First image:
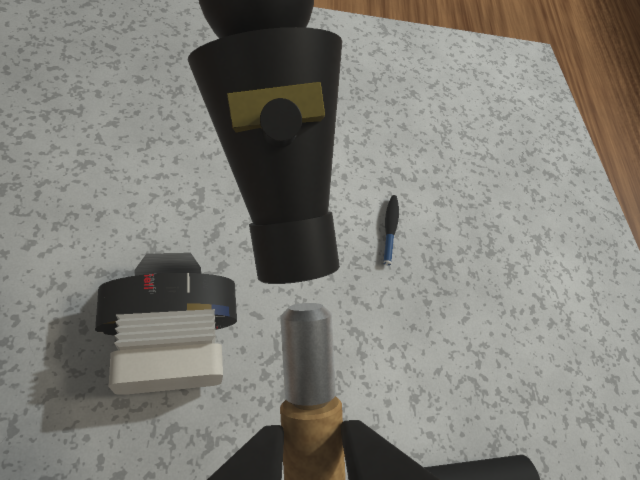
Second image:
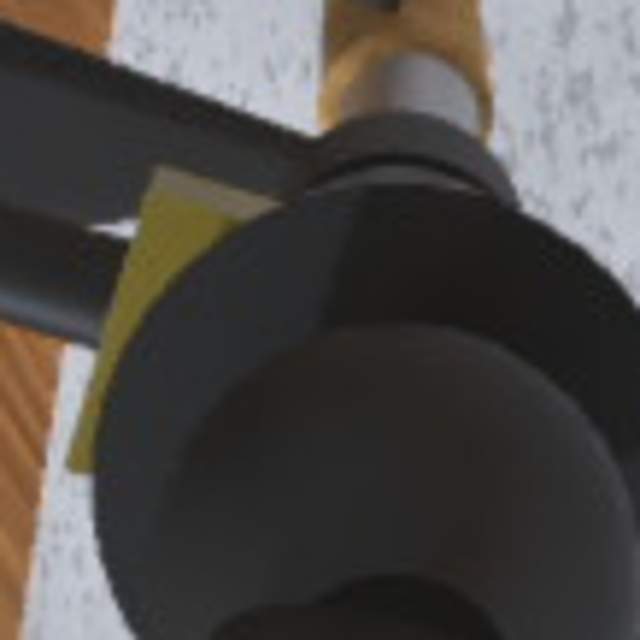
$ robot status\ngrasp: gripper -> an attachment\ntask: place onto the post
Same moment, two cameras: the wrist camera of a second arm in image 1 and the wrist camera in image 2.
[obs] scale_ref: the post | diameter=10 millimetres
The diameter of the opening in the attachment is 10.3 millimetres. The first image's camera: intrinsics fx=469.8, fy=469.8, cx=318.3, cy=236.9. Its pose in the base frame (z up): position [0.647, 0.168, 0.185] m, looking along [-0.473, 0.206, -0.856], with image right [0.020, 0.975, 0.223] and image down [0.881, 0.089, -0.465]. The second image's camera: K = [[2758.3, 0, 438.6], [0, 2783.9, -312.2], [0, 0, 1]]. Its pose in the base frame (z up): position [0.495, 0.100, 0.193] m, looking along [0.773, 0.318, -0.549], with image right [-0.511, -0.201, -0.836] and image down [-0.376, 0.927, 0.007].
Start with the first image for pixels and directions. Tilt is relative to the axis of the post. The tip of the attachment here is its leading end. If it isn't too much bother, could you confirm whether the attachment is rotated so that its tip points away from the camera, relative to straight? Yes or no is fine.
Yes

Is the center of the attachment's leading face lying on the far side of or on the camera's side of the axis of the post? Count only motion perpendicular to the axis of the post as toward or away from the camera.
Camera's side

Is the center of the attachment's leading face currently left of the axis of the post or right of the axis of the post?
Left

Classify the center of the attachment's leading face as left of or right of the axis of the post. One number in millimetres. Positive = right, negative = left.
-0.9

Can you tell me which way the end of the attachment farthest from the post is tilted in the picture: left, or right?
Left
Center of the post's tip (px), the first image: [305, 306]
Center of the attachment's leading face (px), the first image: [299, 273]
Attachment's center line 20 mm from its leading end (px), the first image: [283, 168]
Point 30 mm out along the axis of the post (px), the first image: [297, 150]
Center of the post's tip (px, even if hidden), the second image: [411, 219]
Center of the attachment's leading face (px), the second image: [396, 239]
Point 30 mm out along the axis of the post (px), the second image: [423, 435]
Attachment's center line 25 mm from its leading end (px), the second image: [395, 374]
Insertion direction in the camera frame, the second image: [-0.03, -0.18, 0.98]
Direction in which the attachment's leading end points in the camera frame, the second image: [-0.01, -0.07, 1.00]
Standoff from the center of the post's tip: 6.8 mm
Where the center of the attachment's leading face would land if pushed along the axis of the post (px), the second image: [394, 198]
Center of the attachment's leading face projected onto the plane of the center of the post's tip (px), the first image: [300, 308]
